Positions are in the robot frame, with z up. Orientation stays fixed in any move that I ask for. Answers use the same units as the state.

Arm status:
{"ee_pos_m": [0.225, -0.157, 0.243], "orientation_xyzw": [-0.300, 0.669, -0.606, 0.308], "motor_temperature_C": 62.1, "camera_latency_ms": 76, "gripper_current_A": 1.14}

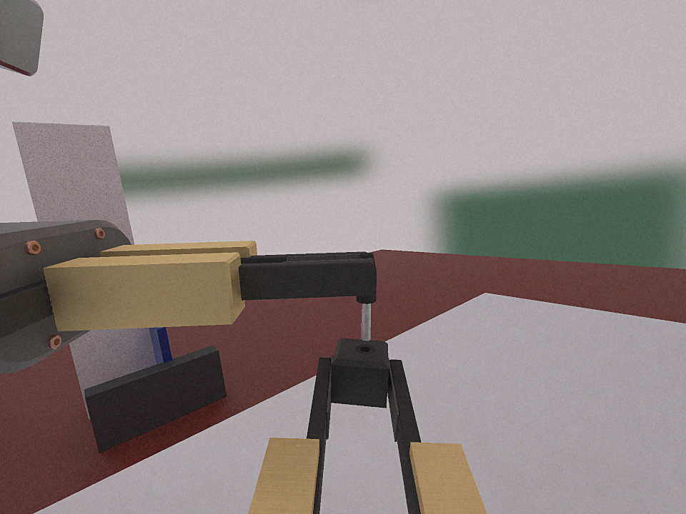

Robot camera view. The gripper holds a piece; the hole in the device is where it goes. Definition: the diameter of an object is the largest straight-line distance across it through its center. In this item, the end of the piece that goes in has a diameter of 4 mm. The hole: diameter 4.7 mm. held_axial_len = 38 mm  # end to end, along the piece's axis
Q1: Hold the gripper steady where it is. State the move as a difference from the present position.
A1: [0.000, 0.000, 0.000]
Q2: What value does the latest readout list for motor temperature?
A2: 62.1 C
